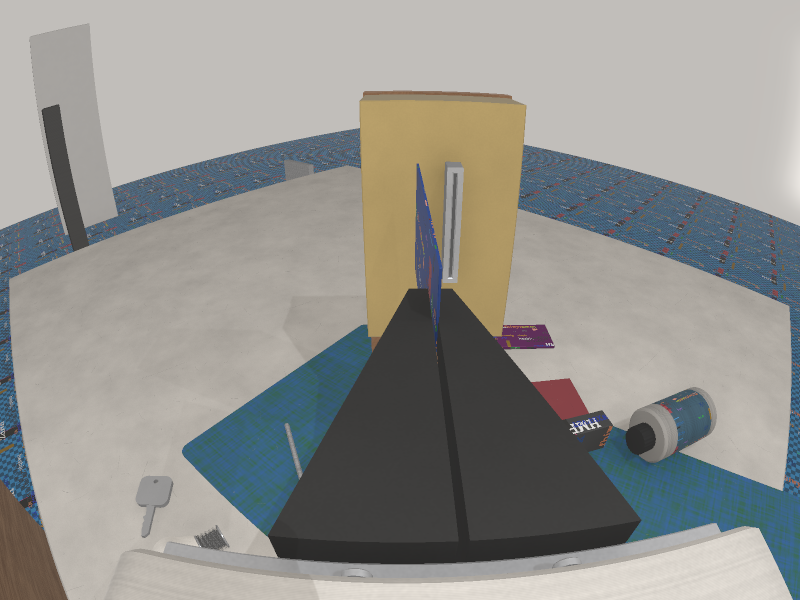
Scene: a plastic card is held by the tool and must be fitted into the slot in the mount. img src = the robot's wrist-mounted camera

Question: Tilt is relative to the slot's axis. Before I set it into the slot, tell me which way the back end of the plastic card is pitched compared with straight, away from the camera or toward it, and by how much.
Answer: Away from the camera by 7°
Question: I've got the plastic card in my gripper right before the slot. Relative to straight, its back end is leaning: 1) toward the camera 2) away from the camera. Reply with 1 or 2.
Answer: 2
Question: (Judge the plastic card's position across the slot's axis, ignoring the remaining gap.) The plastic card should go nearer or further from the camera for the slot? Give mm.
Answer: Further, 10 mm.
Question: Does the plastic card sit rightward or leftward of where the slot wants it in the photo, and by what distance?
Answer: Leftward, 16 mm
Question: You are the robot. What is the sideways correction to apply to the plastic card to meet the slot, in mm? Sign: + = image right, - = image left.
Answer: +16 mm
